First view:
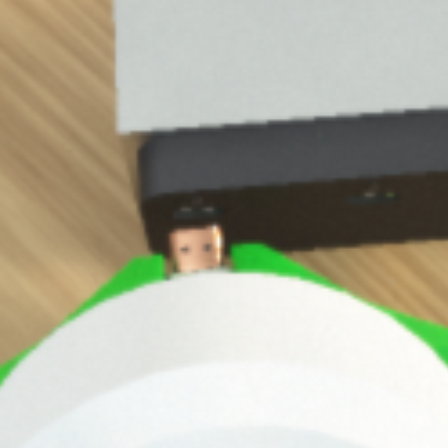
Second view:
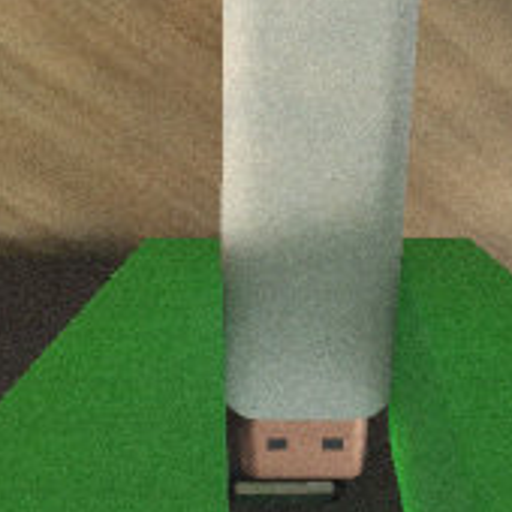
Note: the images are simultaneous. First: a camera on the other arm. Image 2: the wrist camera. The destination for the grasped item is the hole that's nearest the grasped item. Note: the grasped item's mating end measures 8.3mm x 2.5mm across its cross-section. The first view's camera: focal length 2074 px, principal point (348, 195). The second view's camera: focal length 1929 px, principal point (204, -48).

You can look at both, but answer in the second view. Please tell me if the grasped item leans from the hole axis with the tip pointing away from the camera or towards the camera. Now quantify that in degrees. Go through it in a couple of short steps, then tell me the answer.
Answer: If it were straight, the grasped item would be seen about 24° from end-on
It's seen about 43° from end-on
Its back end leans 43 - 24 = 19° away from the camera, so its tip points towards the camera
Final answer: 19 degrees towards
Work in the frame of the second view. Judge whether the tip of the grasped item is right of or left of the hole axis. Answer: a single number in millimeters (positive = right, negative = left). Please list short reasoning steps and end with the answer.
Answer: Tip at (302, 465), hole at (285, 483)
Gap along the axis ≈ 2.8 mm
Pushed straight in, it lands at (298, 482)
Its miss has a component of 12.5 px right
Scale that way ≈ 14.73 px/mm
Offset = 12.5 / 14.73 = 0.8 mm
Final answer: 0.8
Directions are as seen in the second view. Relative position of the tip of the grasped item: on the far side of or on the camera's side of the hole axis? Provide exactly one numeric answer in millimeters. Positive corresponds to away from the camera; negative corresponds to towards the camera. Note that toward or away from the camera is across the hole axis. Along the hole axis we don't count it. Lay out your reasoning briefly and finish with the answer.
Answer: The second view: tip at (302, 465), hole at (285, 483)
The first view: tip at (194, 229), hole at (199, 213)
Let g be the gap along the axis, d the offset away from the second view's camera, and s the offset to the right in the second view
s ≈ 0.8 mm
In the second view it looks 1.4 mm out along the axis: 0.39 g + 0.92 d - 0.01 s = 1.4
In the first view it looks 2.6 mm out along the axis: 0.89 g + 0.44 d - 0.1 s = 2.6
Solving: g = 2.9 mm, d = 0.3 mm
Final answer: 0.3
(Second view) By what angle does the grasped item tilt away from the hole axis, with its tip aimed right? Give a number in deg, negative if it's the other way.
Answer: 8
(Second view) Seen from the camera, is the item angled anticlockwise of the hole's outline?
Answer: No
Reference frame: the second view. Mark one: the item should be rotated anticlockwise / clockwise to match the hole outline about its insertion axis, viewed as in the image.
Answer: anticlockwise
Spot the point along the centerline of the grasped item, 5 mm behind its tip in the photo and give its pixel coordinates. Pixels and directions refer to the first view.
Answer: (197, 259)
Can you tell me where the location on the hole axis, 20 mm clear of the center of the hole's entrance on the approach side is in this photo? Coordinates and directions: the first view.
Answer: (204, 325)
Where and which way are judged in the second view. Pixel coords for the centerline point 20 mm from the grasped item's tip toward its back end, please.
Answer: (311, 237)
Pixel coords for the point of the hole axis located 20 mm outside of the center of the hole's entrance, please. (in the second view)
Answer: (317, 352)
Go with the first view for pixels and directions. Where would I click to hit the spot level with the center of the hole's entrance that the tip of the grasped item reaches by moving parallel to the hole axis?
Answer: (193, 213)
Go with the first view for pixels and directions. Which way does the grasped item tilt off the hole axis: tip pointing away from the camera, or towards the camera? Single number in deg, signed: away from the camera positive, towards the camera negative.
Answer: -20
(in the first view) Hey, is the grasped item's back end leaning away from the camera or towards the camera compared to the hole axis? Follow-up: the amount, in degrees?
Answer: 20 degrees away
